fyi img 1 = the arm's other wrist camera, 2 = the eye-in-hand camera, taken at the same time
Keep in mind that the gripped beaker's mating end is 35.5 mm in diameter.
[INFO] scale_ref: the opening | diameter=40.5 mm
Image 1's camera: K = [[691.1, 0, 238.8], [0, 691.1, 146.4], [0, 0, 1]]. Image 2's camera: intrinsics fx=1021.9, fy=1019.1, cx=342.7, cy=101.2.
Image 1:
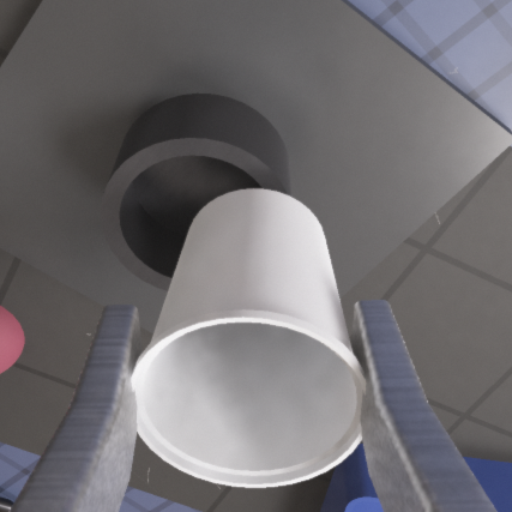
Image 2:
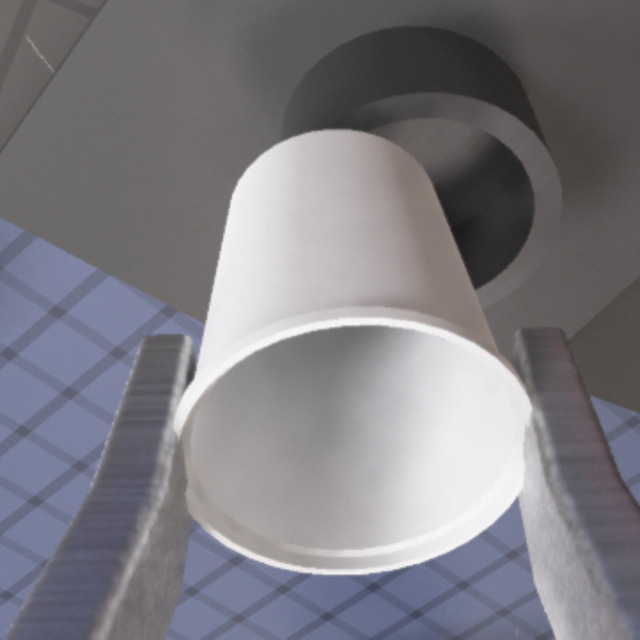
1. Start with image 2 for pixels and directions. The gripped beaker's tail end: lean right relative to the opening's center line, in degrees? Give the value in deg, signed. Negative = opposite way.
1
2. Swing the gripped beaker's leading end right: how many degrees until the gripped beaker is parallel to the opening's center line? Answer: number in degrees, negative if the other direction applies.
1
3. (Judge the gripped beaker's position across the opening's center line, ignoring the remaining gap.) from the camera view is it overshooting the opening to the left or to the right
to the left
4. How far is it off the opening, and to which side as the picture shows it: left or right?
15.0 mm to the left
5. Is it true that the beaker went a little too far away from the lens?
No
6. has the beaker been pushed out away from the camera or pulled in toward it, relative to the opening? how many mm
pulled in toward the camera, 5.5 mm
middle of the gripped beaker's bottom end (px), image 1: (256, 247)
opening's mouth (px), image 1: (196, 222)
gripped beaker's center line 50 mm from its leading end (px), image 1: (248, 404)
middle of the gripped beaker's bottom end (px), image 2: (333, 218)
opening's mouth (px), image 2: (421, 216)
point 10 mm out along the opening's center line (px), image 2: (427, 251)
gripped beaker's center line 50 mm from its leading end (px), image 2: (354, 449)
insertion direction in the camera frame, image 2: [-0.04, -0.49, 0.87]
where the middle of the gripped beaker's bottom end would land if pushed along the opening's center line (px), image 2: (333, 201)
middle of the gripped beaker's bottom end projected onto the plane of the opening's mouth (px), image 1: (256, 235)
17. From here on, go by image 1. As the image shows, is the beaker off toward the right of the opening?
Yes
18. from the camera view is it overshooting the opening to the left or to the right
to the right
